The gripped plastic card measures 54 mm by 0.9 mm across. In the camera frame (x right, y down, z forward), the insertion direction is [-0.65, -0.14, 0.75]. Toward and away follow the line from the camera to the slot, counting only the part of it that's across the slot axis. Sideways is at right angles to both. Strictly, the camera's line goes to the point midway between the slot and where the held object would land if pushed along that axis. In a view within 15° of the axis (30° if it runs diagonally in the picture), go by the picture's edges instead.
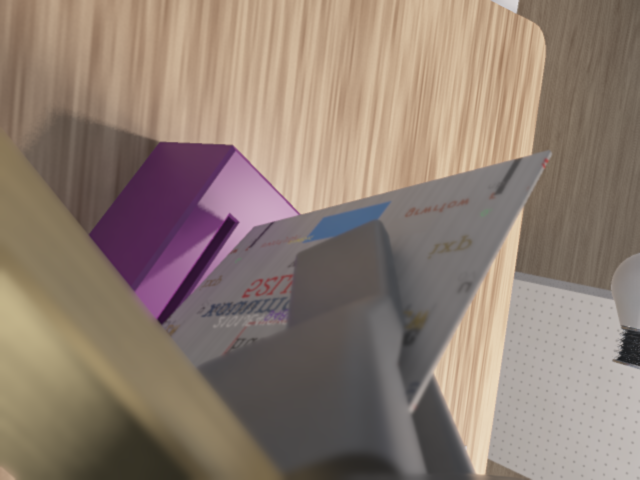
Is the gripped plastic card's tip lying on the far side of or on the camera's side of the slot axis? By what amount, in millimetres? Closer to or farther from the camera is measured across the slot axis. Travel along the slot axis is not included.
Camera's side, 3 mm

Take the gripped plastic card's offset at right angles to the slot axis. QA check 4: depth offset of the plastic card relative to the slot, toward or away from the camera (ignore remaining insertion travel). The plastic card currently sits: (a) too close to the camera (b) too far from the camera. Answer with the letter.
a

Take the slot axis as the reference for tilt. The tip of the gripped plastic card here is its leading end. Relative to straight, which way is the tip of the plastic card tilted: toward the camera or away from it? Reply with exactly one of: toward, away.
away

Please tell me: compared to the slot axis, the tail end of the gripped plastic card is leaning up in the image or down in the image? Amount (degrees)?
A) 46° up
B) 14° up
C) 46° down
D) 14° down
B

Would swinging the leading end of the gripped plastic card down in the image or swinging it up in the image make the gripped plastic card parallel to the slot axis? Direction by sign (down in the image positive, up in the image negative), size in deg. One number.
-14

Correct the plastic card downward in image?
Yes

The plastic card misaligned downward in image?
No

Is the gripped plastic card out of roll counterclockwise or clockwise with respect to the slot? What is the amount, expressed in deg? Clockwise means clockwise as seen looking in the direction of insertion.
Clockwise, 15°

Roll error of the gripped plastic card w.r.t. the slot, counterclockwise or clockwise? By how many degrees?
Clockwise, 15°

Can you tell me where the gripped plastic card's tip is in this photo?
(190, 296)

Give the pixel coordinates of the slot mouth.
(174, 305)

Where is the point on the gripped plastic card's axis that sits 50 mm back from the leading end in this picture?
(324, 280)

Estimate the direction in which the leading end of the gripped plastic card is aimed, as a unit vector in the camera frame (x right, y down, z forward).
[-0.65, 0.13, 0.75]

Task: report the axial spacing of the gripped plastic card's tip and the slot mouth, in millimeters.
11 mm

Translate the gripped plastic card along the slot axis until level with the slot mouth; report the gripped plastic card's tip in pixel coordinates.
(169, 287)

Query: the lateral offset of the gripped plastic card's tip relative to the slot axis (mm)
5 mm
